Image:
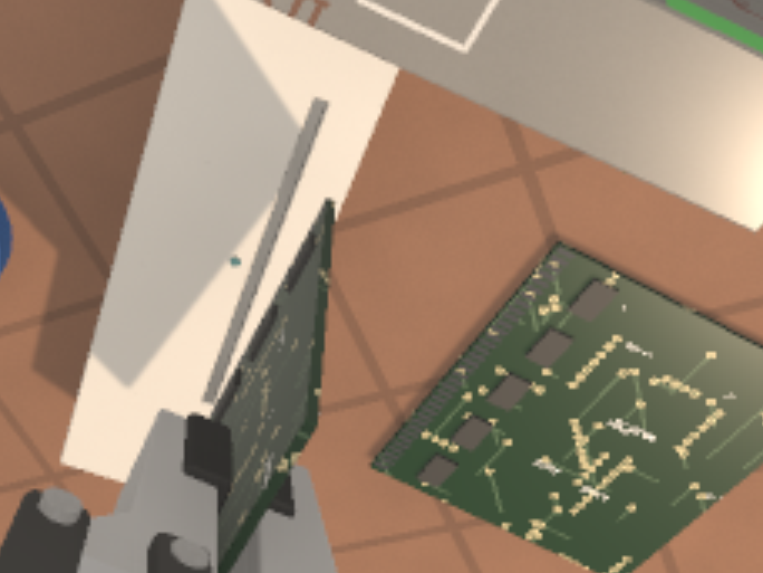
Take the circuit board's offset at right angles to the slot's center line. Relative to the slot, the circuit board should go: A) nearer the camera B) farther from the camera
A

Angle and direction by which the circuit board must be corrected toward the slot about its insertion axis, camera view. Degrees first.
7° counterclockwise

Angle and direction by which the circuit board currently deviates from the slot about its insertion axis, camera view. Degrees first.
7° clockwise

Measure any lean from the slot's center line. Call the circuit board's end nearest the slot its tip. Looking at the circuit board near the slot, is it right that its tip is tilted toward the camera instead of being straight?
No
